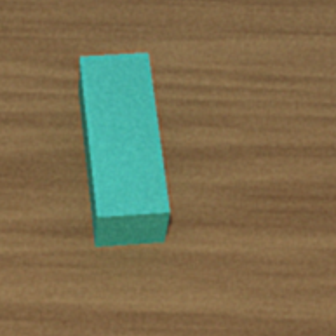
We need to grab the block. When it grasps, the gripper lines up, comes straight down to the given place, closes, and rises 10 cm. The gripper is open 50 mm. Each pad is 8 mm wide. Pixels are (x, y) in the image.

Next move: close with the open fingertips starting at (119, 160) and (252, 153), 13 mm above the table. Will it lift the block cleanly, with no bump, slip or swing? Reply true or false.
false
